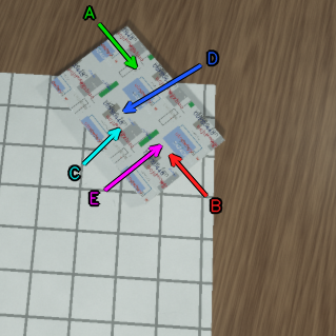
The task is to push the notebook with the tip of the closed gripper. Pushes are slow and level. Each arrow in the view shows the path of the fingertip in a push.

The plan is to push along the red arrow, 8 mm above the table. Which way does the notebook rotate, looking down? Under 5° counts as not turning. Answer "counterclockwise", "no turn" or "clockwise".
no turn
